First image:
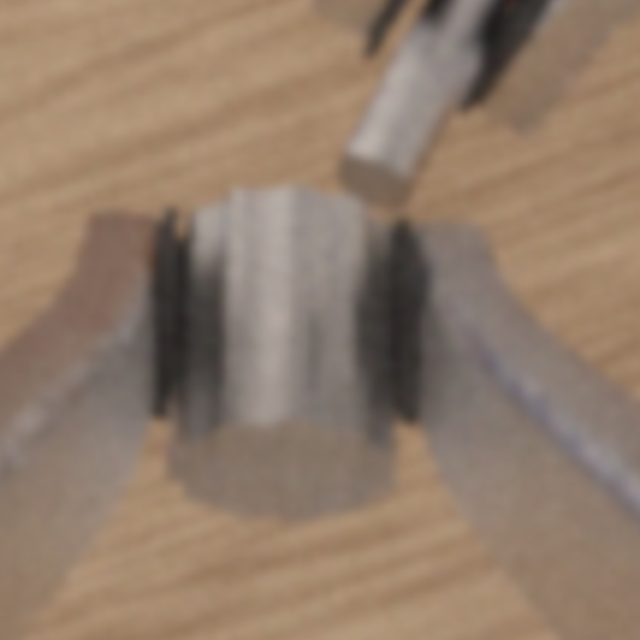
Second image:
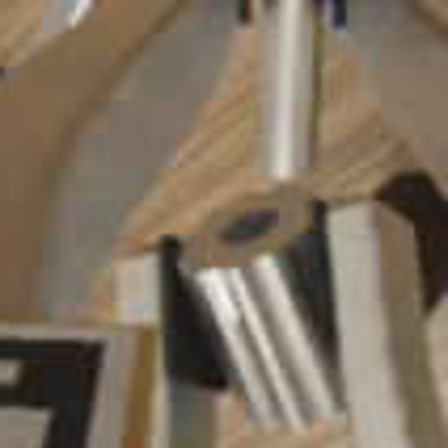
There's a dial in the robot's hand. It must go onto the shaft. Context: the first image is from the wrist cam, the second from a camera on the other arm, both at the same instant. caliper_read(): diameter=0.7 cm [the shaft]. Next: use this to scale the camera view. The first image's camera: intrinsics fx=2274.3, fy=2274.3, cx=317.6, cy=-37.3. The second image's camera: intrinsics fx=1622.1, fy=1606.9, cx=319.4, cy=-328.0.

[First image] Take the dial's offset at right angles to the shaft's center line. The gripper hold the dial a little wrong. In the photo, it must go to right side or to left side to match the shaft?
Right side
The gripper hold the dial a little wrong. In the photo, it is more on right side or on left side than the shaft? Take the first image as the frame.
Left side
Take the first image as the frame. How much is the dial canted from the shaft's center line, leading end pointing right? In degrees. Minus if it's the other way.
-23
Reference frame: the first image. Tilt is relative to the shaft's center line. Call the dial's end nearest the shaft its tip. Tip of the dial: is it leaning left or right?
Left.
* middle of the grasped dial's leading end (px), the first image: (287, 244)
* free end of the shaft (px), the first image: (373, 183)
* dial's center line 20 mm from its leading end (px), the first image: (283, 469)
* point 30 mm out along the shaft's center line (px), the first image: (221, 474)
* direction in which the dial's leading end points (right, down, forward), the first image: [0.00, -0.79, 0.62]
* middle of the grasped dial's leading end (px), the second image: (249, 226)
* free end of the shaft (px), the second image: (286, 162)
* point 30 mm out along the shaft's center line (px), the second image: (276, 401)
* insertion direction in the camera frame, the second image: [0.04, -0.98, -0.18]
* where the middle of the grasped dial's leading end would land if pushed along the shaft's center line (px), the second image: (252, 156)
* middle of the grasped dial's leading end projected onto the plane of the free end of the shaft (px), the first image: (328, 167)
